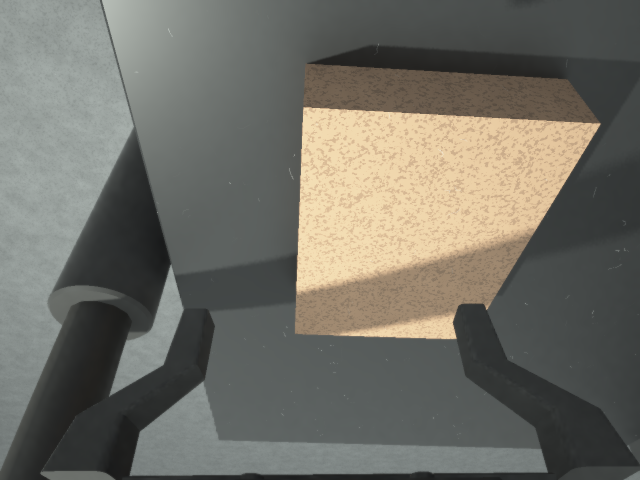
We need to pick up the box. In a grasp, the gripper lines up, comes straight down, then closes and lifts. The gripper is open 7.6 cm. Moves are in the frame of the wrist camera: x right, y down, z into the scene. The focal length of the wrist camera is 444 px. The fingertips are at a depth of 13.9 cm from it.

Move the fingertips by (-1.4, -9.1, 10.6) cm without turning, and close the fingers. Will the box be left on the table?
Yes.

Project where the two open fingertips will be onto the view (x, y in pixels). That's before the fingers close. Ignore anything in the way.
(232, 120) and (370, 116)

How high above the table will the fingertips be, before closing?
2.2 cm
